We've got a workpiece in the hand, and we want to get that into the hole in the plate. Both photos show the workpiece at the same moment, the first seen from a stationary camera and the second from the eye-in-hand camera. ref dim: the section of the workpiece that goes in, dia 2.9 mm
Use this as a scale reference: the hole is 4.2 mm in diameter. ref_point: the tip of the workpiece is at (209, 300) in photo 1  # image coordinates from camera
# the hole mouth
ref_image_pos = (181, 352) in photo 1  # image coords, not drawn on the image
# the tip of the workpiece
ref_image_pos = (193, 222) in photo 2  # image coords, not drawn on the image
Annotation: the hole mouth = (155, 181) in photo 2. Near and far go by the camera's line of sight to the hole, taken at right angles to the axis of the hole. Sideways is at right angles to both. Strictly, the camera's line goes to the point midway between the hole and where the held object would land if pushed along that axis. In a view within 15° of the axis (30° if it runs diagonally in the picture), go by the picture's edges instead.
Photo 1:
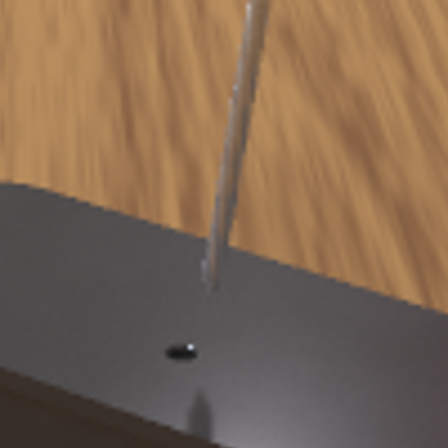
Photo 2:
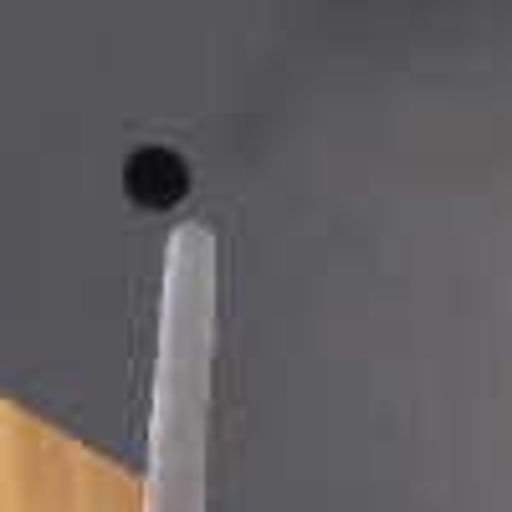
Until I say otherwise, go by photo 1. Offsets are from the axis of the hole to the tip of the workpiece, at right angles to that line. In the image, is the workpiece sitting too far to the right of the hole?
Yes
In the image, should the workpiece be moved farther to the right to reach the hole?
No
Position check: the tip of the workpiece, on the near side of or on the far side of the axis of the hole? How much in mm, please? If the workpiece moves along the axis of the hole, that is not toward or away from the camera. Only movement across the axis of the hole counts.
0 mm
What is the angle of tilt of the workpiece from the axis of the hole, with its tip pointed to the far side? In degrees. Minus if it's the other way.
+4
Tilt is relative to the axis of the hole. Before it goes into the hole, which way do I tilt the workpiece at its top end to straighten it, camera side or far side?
Far side
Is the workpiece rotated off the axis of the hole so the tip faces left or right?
Left
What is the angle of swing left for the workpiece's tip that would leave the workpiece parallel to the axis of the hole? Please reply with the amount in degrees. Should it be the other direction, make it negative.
-5
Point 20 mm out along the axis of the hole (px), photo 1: (188, 221)
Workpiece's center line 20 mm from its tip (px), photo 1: (231, 170)
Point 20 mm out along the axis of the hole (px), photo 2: (112, 270)
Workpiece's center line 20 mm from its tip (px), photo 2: (185, 342)
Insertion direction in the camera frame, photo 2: [0.12, -0.40, 0.91]
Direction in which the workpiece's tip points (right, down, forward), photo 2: [0.03, -0.46, 0.89]
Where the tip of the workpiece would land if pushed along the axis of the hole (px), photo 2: (208, 187)
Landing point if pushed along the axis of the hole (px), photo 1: (206, 354)
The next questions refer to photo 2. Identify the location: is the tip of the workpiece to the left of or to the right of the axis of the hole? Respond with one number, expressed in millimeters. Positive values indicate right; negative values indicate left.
+3
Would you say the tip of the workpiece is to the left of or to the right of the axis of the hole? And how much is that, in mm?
3 mm right
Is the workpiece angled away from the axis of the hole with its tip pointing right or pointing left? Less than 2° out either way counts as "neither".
Left
